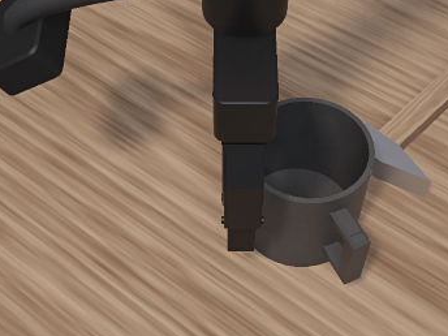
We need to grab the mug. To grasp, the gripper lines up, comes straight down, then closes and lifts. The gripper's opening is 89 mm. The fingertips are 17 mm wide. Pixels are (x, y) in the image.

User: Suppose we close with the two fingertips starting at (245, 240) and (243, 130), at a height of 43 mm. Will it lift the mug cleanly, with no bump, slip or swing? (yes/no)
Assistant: no
